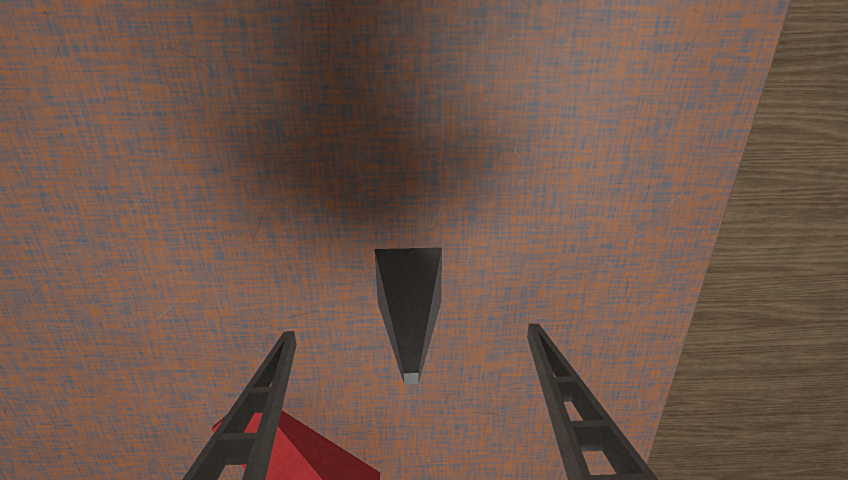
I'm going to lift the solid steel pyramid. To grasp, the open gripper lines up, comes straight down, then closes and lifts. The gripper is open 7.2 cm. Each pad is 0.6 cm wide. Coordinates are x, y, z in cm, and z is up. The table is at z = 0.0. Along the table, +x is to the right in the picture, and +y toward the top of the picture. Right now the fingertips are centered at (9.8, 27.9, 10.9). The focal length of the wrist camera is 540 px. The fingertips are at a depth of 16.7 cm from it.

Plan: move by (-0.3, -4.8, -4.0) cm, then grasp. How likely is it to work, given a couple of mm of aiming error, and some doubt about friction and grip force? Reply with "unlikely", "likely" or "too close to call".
likely

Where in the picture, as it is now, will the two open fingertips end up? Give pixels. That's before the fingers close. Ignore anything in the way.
(318, 364) and (490, 358)

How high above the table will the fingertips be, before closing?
6.9 cm

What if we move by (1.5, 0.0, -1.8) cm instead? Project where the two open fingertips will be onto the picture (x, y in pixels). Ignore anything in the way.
(349, 302) and (560, 296)

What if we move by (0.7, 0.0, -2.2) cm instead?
(326, 295) and (534, 289)

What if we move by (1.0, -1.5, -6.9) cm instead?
(350, 260) and (515, 256)

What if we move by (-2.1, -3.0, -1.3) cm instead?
(252, 381) and (455, 374)
